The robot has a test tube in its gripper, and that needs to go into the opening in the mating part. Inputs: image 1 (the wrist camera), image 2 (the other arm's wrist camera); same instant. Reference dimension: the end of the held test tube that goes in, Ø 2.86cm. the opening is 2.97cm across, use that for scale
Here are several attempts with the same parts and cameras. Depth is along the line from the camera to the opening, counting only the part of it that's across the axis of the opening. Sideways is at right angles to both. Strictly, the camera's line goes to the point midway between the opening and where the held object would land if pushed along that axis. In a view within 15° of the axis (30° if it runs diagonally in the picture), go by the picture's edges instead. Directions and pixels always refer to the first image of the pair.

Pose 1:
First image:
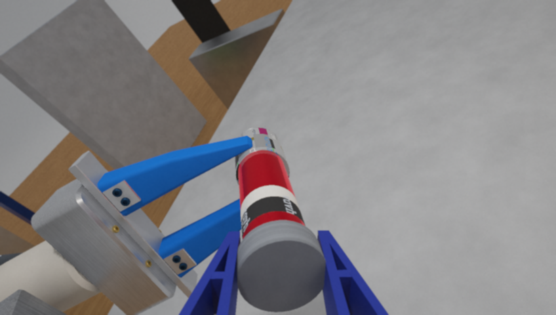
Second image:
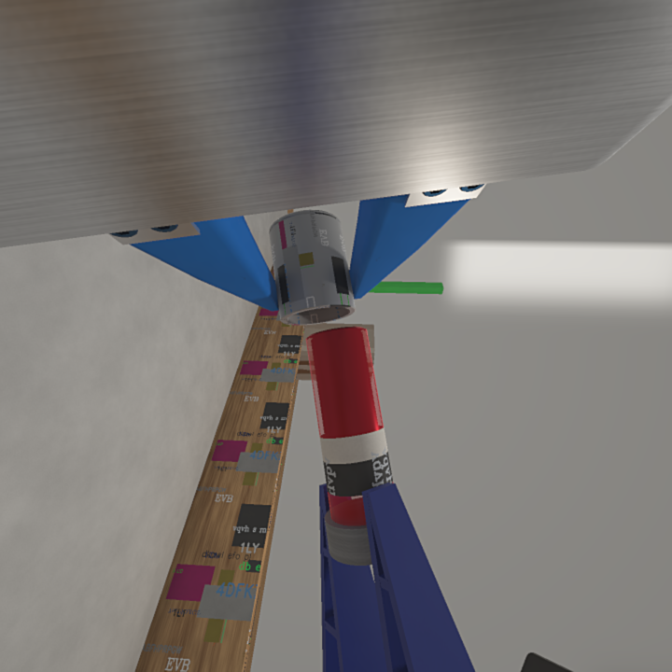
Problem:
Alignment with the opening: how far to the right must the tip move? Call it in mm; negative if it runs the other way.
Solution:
0.5
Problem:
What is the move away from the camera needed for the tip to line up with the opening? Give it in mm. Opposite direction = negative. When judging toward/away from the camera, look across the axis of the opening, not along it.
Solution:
7.1
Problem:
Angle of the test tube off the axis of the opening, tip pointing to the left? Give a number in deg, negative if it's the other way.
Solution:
0

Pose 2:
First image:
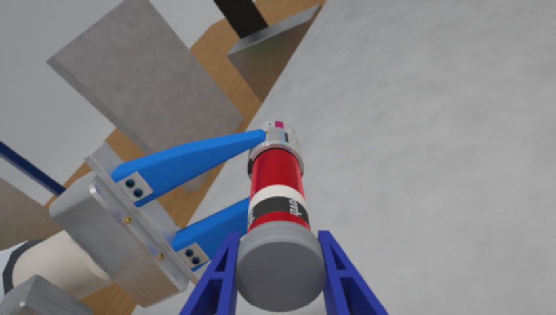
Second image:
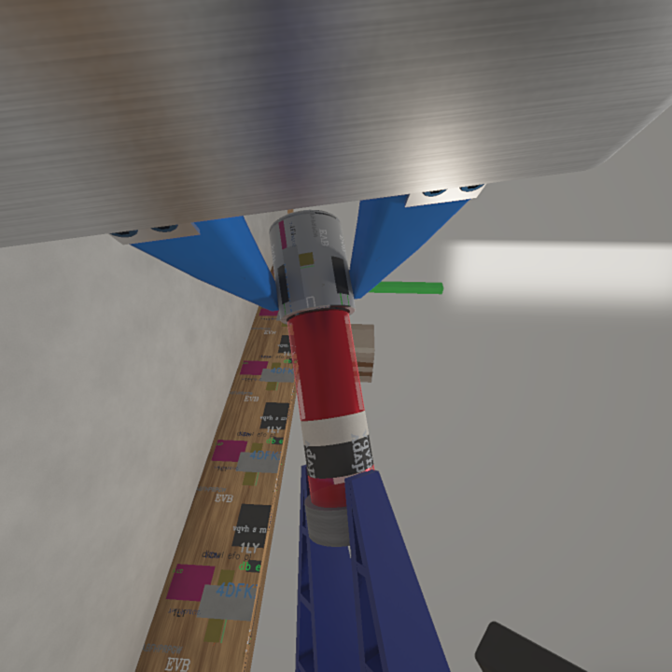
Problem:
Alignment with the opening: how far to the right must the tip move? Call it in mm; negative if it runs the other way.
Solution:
-0.2
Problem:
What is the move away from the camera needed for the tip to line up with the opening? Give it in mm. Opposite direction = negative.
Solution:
-0.1
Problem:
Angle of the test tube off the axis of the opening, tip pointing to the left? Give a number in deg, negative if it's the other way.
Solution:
0

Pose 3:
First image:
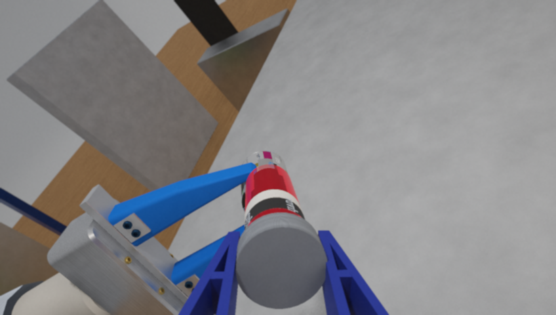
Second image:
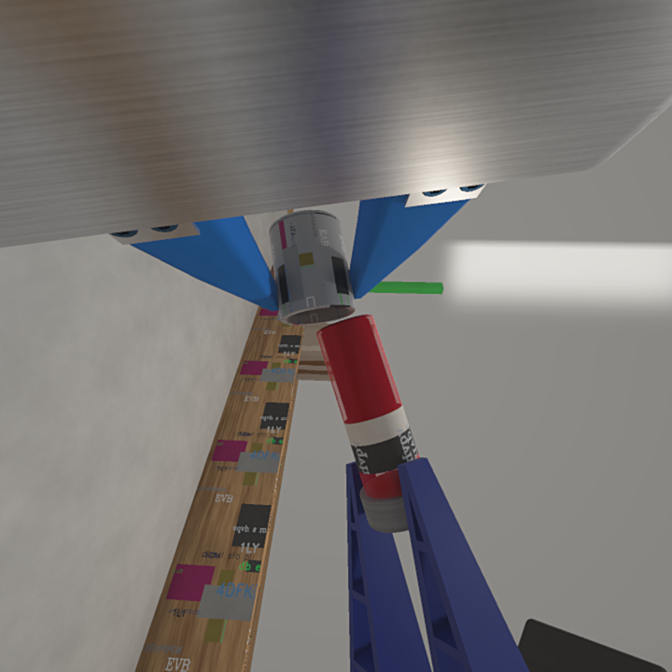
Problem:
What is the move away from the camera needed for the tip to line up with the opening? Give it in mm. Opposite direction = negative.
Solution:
13.3
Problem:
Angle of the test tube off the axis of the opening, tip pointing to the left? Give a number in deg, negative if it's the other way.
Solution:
-1

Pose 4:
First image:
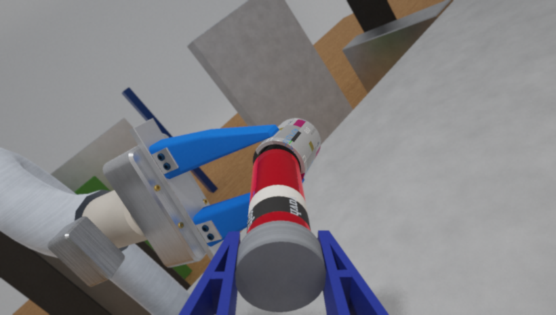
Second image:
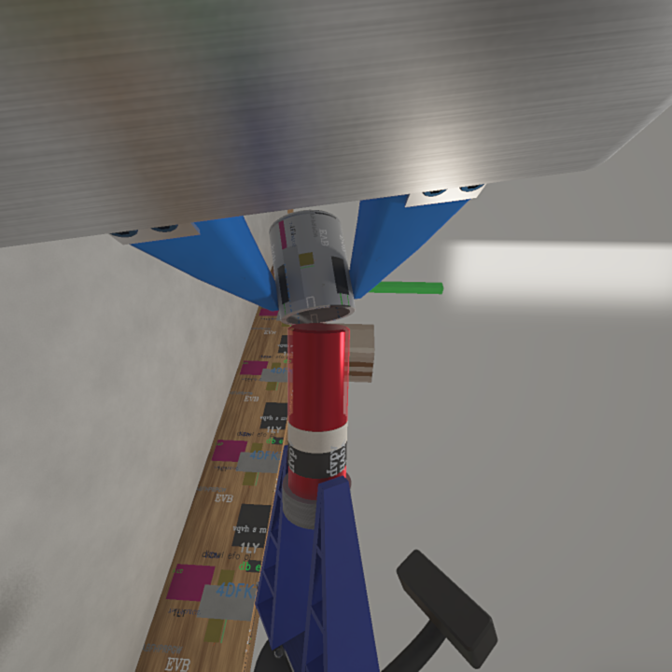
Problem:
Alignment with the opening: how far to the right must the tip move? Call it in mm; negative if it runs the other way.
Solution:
-0.4
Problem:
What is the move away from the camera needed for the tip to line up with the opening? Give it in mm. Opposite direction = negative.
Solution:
-0.1
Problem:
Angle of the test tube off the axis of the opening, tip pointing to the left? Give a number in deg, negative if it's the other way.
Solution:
17
